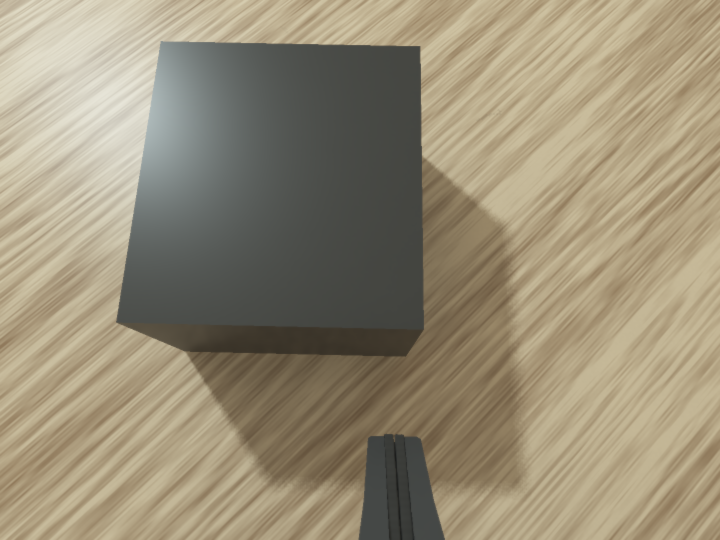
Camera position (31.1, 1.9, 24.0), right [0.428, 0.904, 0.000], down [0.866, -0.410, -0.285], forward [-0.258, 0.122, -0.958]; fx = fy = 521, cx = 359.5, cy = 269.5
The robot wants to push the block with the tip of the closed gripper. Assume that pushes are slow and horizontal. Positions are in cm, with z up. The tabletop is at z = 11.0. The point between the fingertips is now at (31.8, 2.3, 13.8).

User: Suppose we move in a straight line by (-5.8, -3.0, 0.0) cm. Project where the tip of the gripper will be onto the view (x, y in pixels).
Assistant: (137, 248)

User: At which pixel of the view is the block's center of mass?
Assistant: (293, 211)

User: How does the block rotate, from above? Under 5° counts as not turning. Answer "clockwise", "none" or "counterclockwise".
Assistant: clockwise

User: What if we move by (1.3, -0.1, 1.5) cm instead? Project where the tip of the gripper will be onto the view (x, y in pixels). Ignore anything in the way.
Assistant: (427, 538)

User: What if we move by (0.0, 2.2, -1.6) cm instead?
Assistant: (480, 400)
